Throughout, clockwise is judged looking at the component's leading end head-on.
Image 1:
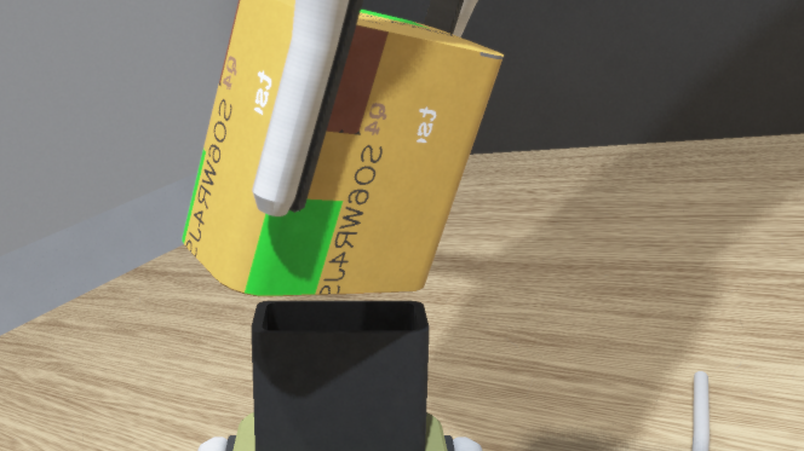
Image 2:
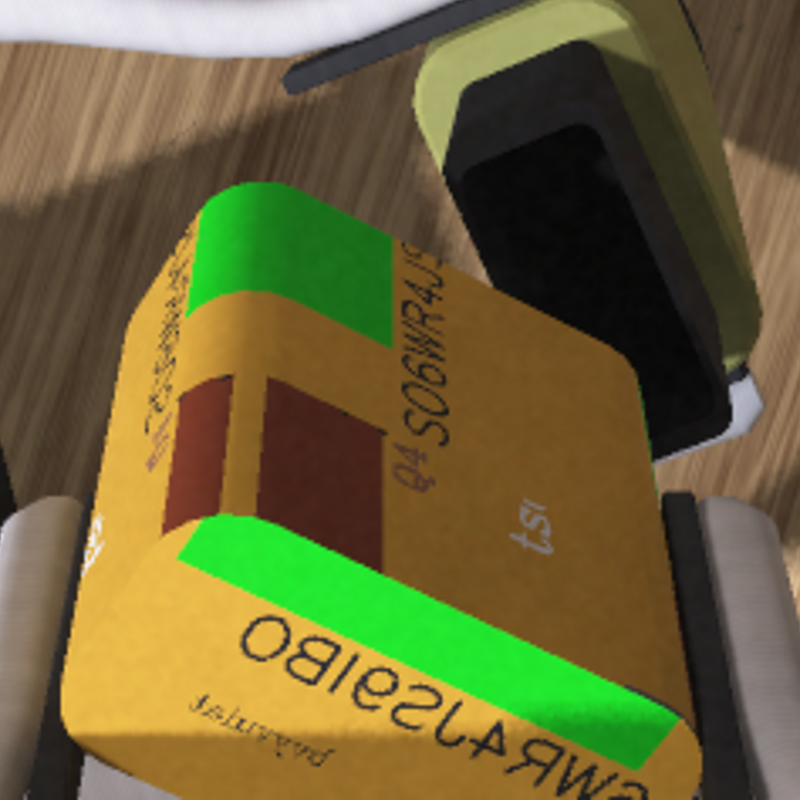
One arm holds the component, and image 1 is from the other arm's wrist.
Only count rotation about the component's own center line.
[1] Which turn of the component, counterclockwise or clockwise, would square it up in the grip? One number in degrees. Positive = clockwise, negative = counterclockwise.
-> 30
